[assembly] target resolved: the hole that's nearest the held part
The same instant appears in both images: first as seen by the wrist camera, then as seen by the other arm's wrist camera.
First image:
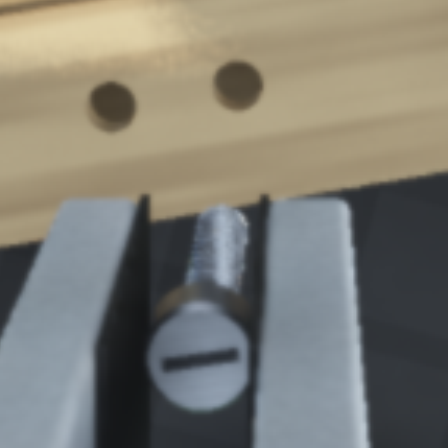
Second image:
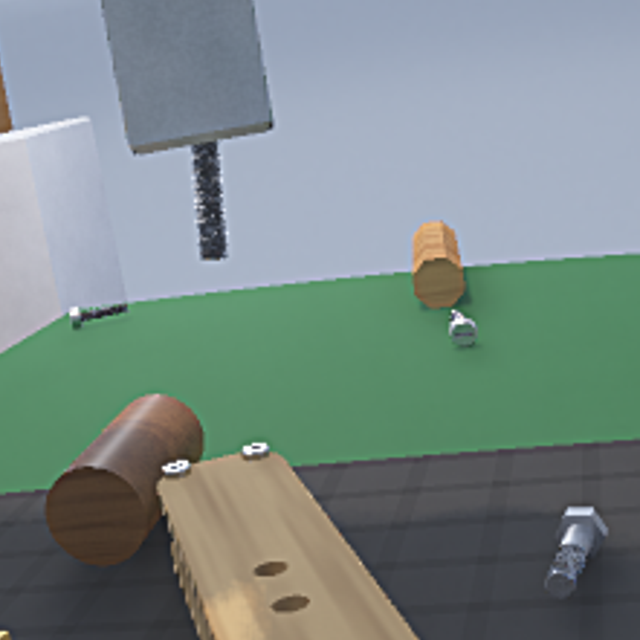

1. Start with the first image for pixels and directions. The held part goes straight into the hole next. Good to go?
No. Tilt the held part's tail end 5.6 degrees toward the top of the picture, pivoting on its tip. Move the held part 0.5 mm to the left. Then slide it straight in.
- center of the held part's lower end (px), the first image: [221, 228]
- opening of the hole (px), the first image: [237, 85]
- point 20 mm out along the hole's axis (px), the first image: [231, 126]
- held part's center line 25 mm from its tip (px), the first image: [201, 353]
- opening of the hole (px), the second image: [271, 569]
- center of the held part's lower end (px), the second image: [213, 258]
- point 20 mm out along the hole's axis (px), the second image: [251, 464]
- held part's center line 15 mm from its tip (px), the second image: [206, 169]
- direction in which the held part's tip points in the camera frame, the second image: [0.06, 0.90, 0.42]
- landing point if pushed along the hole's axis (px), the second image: [272, 567]
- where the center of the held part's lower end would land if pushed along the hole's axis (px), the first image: [241, 87]
